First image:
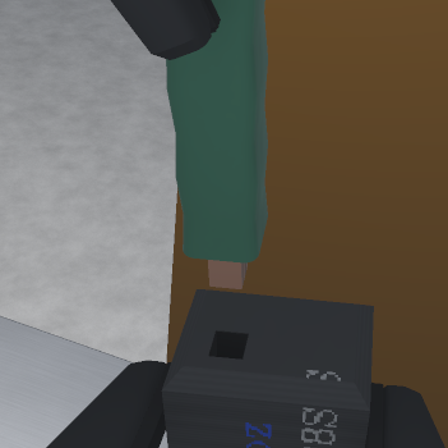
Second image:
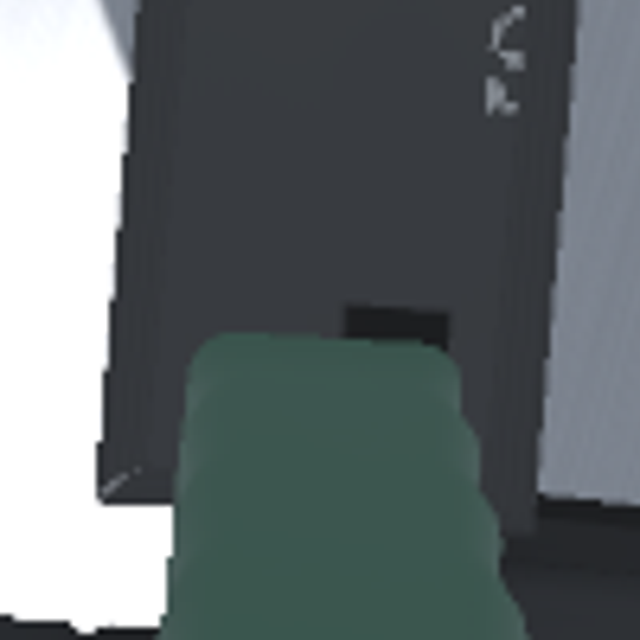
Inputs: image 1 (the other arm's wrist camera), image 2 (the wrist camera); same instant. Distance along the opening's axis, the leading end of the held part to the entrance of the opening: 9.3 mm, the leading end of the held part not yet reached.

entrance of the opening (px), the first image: (229, 344)
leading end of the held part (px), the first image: (228, 276)
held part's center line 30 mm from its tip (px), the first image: (219, 63)
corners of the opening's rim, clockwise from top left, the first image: (216, 330), (248, 333), (242, 358), (208, 355)
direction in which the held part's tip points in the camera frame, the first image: [-0.07, 0.79, 0.61]
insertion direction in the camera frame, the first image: [-0.07, 0.83, 0.55]
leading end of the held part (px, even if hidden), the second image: (316, 414)
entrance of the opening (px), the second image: (393, 361)
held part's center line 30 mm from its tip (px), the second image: (329, 636)
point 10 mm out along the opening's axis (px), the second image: (384, 414)
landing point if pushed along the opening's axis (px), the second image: (329, 365)
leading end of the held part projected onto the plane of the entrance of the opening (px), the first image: (230, 329)

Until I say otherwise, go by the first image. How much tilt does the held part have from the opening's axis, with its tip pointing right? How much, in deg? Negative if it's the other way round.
1

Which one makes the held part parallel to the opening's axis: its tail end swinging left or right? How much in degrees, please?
right, 1°

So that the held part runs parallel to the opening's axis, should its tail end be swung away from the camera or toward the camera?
away

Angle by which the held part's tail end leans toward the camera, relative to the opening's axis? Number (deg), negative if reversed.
4

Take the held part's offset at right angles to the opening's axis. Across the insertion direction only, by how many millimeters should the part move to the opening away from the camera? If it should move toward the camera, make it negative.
-3 mm
